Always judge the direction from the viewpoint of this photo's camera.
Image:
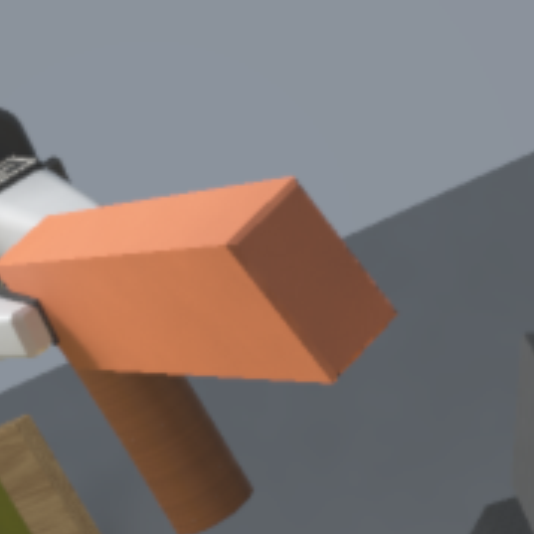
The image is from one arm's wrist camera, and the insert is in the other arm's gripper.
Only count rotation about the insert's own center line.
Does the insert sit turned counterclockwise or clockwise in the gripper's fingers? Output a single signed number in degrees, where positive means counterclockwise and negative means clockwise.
11
